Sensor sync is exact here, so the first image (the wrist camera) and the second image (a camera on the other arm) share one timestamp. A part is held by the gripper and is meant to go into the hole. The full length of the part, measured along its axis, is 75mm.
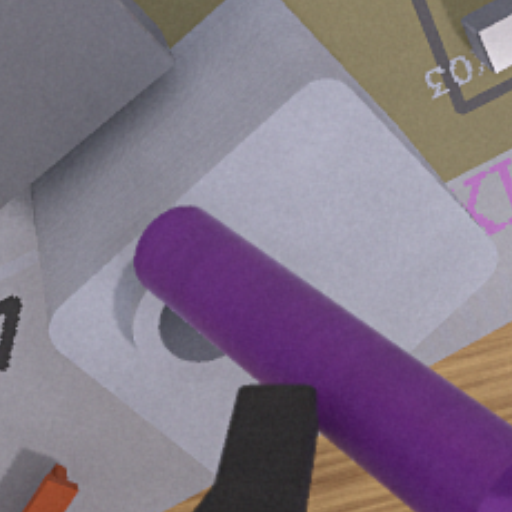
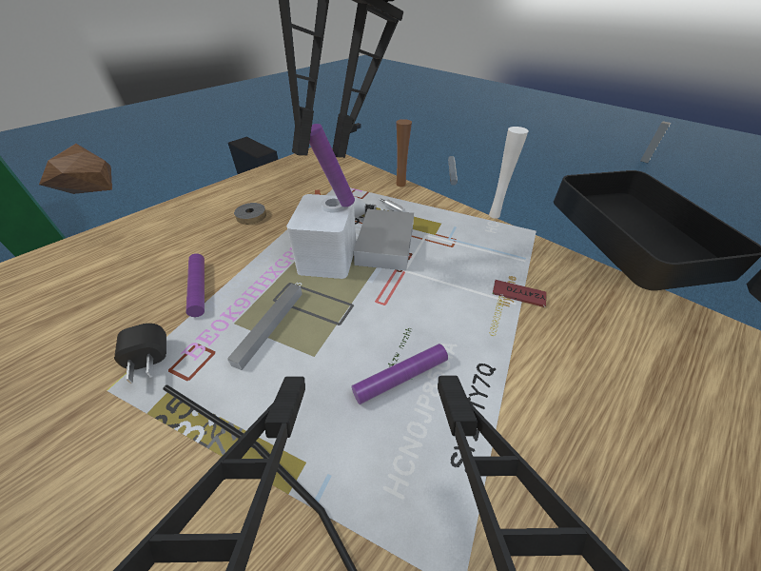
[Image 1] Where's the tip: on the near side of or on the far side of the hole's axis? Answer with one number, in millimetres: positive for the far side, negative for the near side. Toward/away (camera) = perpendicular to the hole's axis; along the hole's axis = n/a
-17.4

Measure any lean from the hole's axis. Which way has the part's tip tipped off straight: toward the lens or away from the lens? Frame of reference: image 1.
Toward the lens, by 6°.

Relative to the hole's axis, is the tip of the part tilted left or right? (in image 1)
left
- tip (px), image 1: (176, 249)
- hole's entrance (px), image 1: (205, 321)
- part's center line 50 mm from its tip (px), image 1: (380, 405)
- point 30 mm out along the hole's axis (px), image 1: (242, 427)
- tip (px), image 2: (347, 201)
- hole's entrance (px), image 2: (333, 202)
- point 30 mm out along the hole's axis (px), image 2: (329, 172)
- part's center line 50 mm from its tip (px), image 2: (326, 157)
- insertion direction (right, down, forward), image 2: [0.00, 0.72, 0.70]
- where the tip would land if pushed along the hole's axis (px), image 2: (348, 207)
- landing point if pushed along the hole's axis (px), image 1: (170, 231)
